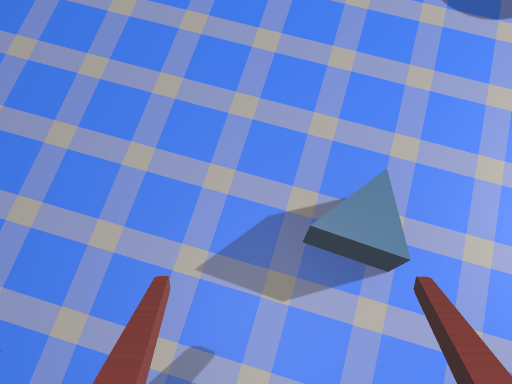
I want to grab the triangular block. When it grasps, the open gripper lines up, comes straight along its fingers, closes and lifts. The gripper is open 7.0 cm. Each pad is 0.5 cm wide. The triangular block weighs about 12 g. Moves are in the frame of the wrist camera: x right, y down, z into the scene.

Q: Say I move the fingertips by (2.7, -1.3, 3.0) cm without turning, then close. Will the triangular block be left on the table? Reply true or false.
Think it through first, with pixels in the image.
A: Open fingertips: (261, 226) and (460, 227)
Their height above the table: 1.8 cm
Way in: clear.
The fingers overlap it by 1.4 cm from their tips.
Width at the pads: 3.1 cm
Once gripped, the pads press on it about 5° from head-on.
Weight: about 12 g
Center of mass: (360, 226)
The pads can hold that.
Answer: false
